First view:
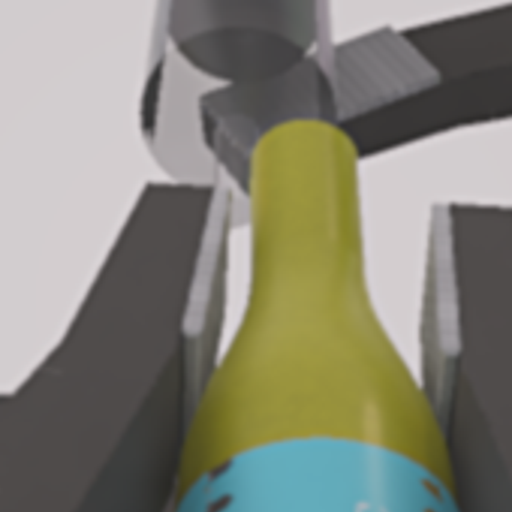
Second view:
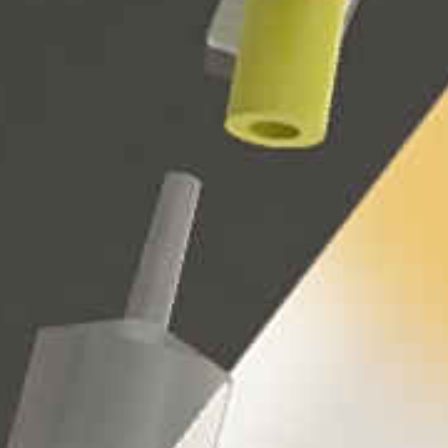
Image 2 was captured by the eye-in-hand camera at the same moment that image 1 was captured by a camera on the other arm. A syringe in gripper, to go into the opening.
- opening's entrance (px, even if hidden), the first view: x=304, y=164
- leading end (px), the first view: x=233, y=212
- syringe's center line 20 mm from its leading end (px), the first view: x=239, y=99
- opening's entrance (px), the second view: x=274, y=130
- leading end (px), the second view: x=183, y=178
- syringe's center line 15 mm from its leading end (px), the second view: x=140, y=341
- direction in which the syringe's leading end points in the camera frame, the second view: [0.26, -0.97, 0.03]
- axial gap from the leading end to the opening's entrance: 3 mm
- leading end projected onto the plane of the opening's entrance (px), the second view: x=189, y=140
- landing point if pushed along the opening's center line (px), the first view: x=233, y=238
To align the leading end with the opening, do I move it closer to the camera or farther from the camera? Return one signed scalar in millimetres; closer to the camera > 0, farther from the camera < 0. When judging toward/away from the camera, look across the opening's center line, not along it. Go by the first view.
7
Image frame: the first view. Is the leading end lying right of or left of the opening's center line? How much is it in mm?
6 mm left
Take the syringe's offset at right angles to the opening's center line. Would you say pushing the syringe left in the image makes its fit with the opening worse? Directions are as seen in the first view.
Yes
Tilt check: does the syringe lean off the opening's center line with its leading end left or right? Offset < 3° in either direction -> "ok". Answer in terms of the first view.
ok
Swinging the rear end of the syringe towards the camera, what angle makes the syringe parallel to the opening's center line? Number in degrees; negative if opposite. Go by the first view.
5.2
